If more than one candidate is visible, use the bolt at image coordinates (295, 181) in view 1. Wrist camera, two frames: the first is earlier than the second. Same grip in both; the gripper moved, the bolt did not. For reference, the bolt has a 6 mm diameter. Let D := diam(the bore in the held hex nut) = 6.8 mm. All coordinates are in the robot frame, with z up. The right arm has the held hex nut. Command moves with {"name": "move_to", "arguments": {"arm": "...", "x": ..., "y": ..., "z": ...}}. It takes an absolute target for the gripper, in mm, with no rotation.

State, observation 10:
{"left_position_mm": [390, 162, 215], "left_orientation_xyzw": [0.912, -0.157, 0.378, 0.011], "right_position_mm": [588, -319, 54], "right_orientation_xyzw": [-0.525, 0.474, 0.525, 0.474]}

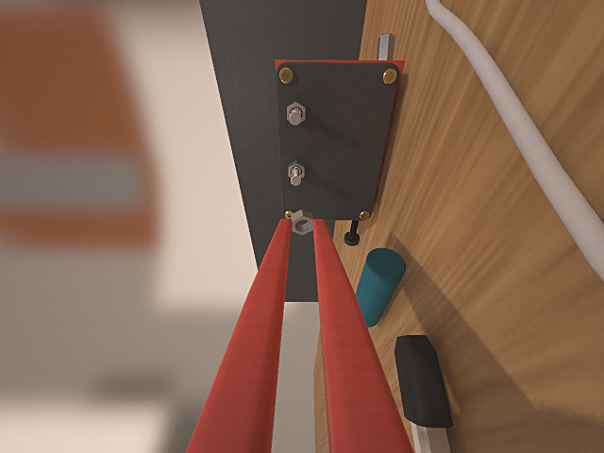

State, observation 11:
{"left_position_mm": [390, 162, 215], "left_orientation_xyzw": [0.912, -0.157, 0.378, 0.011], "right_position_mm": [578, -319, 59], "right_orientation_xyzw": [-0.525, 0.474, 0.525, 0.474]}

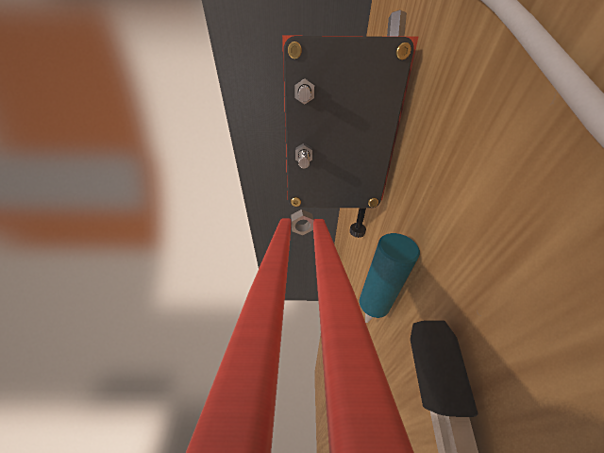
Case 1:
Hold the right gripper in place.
{"name": "move_to", "arguments": {"arm": "right", "x": 578, "y": -319, "z": 59}}
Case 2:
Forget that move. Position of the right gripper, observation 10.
[588, -319, 54]
